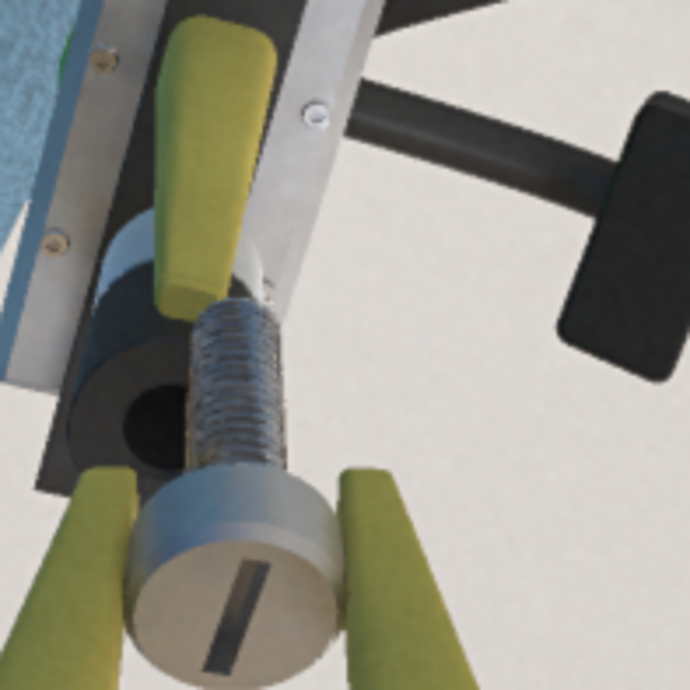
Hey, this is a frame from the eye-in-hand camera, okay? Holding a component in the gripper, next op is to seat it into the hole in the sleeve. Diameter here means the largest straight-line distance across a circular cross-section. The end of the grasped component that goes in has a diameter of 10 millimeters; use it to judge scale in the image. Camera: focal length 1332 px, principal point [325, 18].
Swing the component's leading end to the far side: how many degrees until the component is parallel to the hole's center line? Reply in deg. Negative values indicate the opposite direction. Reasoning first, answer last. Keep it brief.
If it were straight, the component would be seen about 25° from end-on
It's seen about 36° from end-on
Its back end leans 36 - 25 = 11° to the far side, so its leading end points to the near side
Answer: 11

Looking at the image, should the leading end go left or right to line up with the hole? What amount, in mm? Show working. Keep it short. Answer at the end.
Leading end at [236, 332], hole at [169, 431]
Gap along the axis ≈ 0.9 mm
Pushed straight in, it lands at [236, 328]
Its miss has a component of 62.6 px right
Scale that way ≈ 8.94 px/mm
Offset = 62.6 / 8.94 = 7.0 mm
Answer: left, 7.0 mm

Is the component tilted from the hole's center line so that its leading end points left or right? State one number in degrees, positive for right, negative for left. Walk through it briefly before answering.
Leading end at [236, 332]
30 mm back along its center line: [236, 533]
If it were straight, that would be at [238, 481]
The difference has a component of 0.0 px right
At about 11.19 px/mm, that's 0.0 / 11.19 = 0.0 mm
Its back end leans asin(0.0 / 30) = 0° that way
Answer: 0

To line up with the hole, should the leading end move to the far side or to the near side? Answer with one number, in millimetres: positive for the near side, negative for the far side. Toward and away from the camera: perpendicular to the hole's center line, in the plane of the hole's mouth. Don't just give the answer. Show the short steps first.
Leading end at [236, 332], hole at [169, 431]
Gap along the axis ≈ 0.9 mm
Pushed straight in, it lands at [236, 328]
Its miss has a component of 104.0 px to the near side
Scale that way ≈ 8.2 px/mm
Offset = 104.0 / 8.2 = 12.7 mm
Answer: -12.7

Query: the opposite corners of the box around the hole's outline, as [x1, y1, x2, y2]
[122, 388, 216, 474]

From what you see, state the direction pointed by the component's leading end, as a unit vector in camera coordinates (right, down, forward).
[-0.06, -0.39, 0.92]
